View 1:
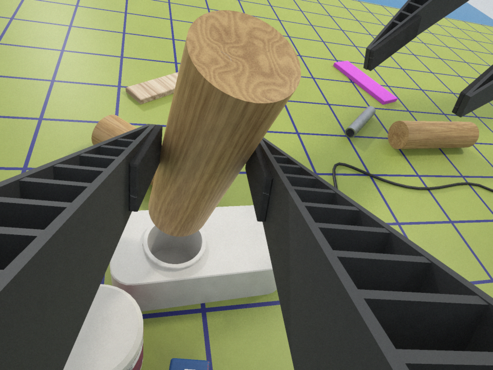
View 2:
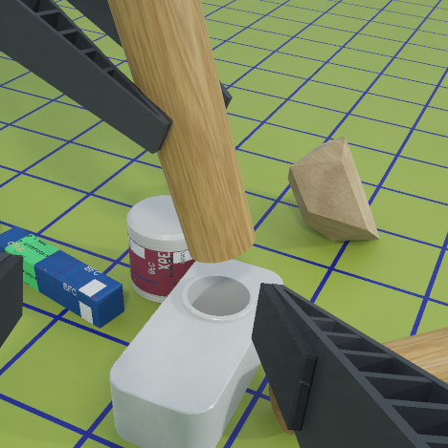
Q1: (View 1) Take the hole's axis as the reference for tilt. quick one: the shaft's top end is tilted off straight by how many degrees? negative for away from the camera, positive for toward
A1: +16.2°
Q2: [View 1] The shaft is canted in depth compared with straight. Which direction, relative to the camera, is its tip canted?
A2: Away from the camera
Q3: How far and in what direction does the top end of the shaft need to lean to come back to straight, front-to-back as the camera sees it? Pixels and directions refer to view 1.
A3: 16.2° away from the camera
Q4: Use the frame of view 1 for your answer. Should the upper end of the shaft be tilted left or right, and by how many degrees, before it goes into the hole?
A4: Left, 6.6 degrees
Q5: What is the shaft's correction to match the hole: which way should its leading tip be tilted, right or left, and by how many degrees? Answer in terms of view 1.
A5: Right, 6.6 degrees
